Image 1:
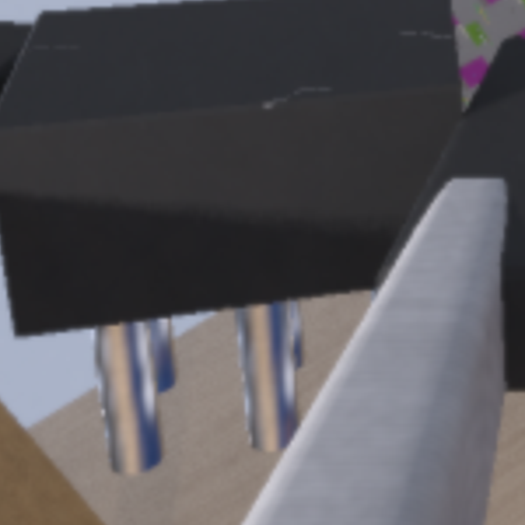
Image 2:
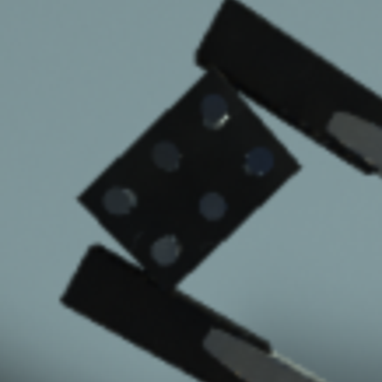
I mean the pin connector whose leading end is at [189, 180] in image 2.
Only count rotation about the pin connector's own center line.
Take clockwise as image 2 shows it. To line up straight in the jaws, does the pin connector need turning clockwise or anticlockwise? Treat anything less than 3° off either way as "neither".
Anticlockwise

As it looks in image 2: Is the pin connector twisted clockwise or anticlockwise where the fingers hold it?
Clockwise

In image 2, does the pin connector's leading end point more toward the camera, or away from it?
Toward

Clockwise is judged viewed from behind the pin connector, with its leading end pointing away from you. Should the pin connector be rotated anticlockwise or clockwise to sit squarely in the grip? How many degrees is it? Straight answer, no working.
17° clockwise
